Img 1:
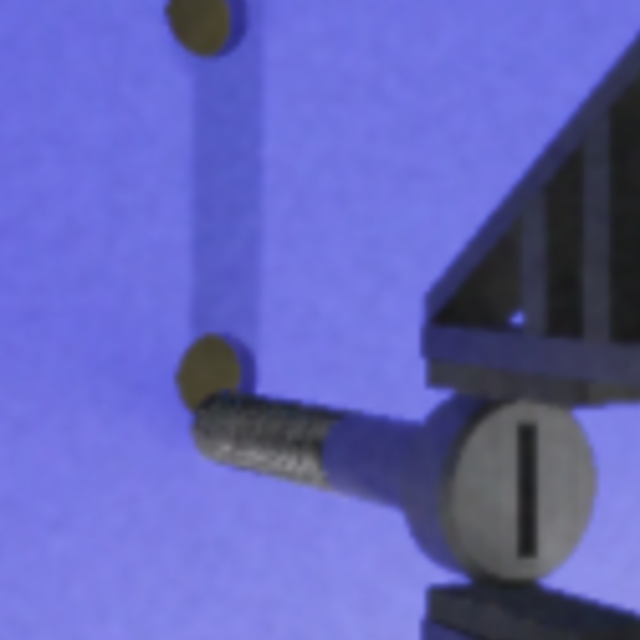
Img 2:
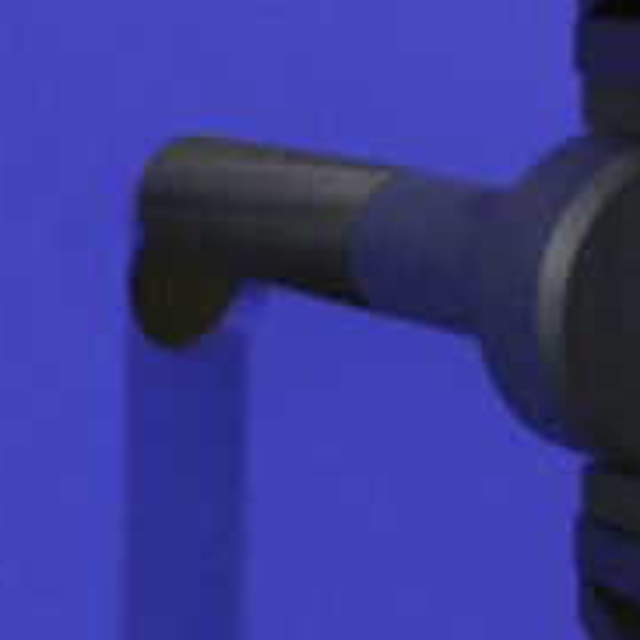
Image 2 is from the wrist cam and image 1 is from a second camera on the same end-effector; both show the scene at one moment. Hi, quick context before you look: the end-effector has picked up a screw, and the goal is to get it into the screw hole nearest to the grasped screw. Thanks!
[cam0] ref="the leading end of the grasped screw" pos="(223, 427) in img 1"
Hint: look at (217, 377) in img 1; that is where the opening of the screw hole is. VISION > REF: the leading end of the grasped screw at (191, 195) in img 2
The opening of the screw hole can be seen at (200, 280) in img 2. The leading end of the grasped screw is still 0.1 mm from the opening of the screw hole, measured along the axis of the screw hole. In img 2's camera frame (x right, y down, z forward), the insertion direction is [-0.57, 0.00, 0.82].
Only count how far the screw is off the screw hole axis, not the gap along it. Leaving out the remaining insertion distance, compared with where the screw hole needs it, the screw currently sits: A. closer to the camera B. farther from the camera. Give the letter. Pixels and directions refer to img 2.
A
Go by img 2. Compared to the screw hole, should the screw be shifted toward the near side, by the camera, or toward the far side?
Toward the far side, 1.6 mm.
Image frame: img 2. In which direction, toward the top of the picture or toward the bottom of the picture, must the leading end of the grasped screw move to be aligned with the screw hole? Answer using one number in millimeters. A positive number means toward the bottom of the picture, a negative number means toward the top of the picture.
3.6
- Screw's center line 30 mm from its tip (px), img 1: (433, 470)
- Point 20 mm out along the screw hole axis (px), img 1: (345, 396)
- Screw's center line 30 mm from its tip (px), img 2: (537, 272)
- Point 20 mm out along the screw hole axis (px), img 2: (413, 340)
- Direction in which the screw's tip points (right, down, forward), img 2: [-0.57, 0.00, 0.82]
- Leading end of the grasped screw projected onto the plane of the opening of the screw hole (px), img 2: (190, 195)
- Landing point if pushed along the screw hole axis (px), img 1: (223, 427)
